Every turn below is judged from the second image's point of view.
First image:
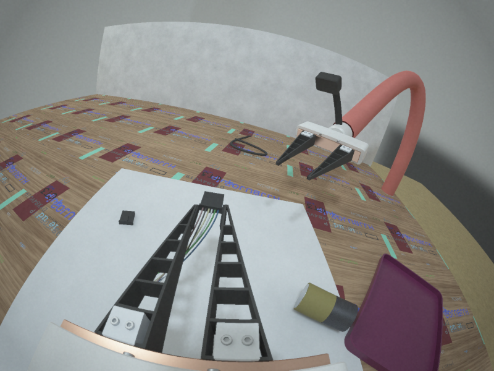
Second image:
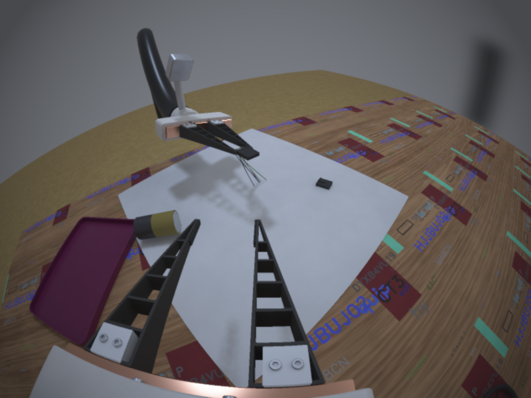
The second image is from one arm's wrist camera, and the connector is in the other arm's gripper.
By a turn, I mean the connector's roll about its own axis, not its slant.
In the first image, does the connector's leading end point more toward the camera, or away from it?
away
